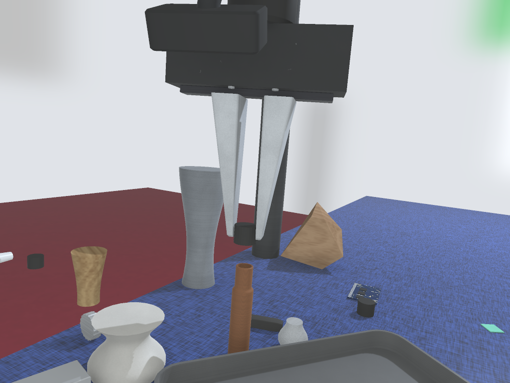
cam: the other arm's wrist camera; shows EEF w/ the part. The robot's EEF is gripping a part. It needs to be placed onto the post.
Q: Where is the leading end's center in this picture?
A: (244, 242)

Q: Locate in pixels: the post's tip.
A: (244, 265)

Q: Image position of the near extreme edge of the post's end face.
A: (244, 268)

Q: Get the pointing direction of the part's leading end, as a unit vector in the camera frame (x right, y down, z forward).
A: [-0.08, 0.99, 0.14]

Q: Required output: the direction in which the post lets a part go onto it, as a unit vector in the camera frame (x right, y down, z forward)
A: [-0.08, 0.99, 0.14]

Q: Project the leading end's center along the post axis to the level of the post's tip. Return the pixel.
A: (243, 266)

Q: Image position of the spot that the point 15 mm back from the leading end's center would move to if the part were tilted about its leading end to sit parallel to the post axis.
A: (246, 225)

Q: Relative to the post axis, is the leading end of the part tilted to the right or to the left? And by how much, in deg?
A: 0°

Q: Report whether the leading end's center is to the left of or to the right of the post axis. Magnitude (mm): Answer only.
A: left, 1 mm

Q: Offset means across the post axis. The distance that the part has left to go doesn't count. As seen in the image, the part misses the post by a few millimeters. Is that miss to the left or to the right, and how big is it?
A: To the left, 1 mm

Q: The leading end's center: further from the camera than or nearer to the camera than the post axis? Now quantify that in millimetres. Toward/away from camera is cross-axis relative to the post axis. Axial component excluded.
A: Can't tell exactly from this view: probably between 4 mm nearer and 7 mm further. A closer look or another angle would help.
